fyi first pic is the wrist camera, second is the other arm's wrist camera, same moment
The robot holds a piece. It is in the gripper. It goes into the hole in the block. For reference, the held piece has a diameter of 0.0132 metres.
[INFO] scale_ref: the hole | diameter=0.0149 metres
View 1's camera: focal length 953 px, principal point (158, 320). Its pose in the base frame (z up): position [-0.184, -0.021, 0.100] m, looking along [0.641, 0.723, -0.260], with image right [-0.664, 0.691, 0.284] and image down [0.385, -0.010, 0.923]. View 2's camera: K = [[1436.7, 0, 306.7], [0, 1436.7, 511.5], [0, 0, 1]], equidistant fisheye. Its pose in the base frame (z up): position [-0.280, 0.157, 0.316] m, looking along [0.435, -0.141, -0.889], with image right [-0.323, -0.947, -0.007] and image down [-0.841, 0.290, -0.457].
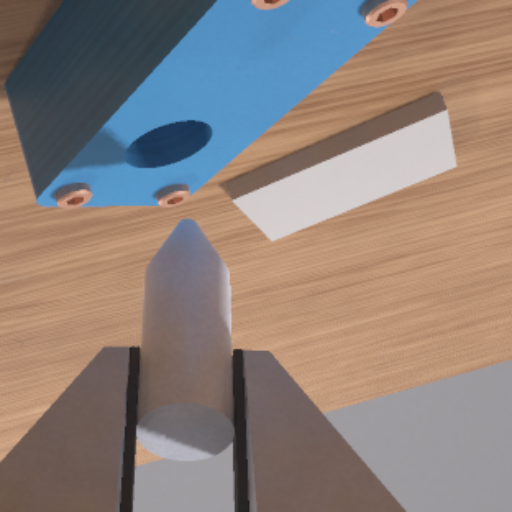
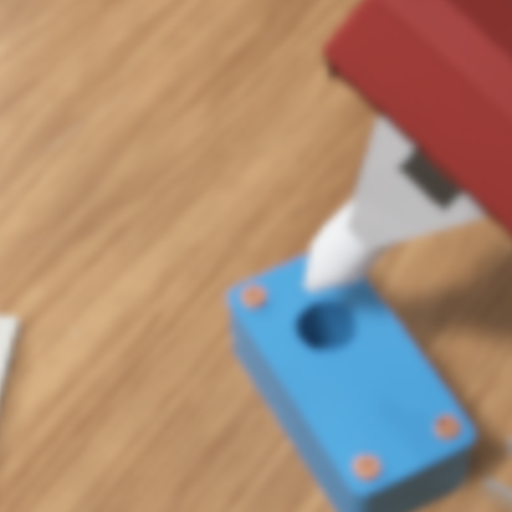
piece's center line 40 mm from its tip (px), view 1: (185, 428)
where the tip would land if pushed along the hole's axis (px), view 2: (311, 317)
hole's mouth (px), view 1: (168, 145)
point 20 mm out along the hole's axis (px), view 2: (326, 275)
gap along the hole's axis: 12.7 mm
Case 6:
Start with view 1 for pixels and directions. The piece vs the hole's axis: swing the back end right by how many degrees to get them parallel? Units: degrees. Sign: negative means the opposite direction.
+12
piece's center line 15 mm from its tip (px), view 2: (346, 250)
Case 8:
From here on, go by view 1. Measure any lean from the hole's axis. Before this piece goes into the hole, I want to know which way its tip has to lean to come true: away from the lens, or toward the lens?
Toward the lens
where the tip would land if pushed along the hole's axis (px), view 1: (165, 157)
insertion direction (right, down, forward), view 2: [0.01, 0.46, 0.89]
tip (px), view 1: (187, 226)
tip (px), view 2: (311, 286)
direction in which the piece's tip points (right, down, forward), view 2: [-0.52, 0.43, 0.74]
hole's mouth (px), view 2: (326, 325)
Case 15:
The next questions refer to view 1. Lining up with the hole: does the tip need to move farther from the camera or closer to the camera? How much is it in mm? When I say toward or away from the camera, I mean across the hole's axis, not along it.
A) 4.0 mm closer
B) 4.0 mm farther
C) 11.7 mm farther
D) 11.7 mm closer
A
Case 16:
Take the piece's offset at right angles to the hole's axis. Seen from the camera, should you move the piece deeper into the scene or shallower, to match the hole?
Shallower
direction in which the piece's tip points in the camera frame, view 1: [0.03, -0.74, 0.67]
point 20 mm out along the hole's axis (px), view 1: (205, 257)
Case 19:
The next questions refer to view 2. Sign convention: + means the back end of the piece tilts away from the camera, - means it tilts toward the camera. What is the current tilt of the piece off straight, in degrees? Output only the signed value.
+3
